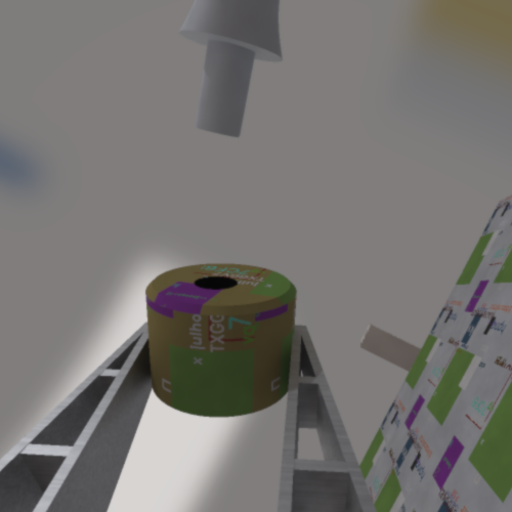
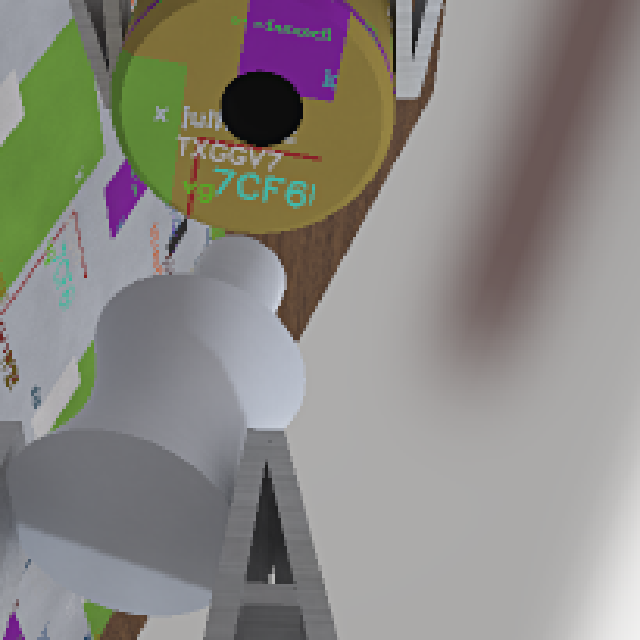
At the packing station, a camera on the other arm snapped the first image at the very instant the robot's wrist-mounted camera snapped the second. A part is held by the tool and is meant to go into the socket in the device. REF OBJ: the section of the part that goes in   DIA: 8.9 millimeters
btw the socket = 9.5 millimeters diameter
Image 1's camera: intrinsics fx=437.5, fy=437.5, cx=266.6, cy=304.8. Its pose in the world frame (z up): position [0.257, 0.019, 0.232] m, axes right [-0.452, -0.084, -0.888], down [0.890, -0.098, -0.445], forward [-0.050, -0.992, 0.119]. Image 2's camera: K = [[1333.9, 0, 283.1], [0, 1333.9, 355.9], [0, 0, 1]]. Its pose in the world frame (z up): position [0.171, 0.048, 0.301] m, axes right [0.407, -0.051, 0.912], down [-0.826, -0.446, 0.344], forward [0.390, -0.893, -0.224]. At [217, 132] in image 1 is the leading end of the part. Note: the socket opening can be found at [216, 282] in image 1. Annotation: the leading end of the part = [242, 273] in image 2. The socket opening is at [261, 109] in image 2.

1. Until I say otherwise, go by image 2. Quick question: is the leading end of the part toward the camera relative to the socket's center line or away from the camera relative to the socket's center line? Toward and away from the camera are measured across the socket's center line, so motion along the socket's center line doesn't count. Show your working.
Image 2: leading end at [242, 273], socket at [261, 109]
Image 1: leading end at [217, 132], socket at [216, 282]
Let g be the gap along the axis, d the offset away from image 2's camera, and s the offset to the right in image 2
s ≈ 0.2 mm
In image 2 it looks 15.6 mm out along the axis: 0.46 g + 0.89 d = 15.6
In image 1 it looks 29.5 mm out along the axis: 0.95 g + 0.28 d + 0.11 s = 29.5
Solving: g = 30.5 mm, d = 1.8 mm
So: away
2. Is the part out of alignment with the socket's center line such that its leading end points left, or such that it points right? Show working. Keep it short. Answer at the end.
Leading end at [242, 273]
30 mm back along its center line: [144, 479]
If it were straight, that would be at [214, 486]
The difference has a component of 71.0 px left
At about 12.73 px/mm, that's 71.0 / 12.73 = 5.6 mm
Its rear end leans asin(5.6 / 30) = 11° that way, so its leading end points right
So: right
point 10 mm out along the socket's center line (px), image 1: [215, 237]
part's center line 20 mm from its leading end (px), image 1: [237, 15]
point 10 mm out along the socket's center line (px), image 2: [255, 152]
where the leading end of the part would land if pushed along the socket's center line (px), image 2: [261, 124]
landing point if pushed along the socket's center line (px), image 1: [218, 280]
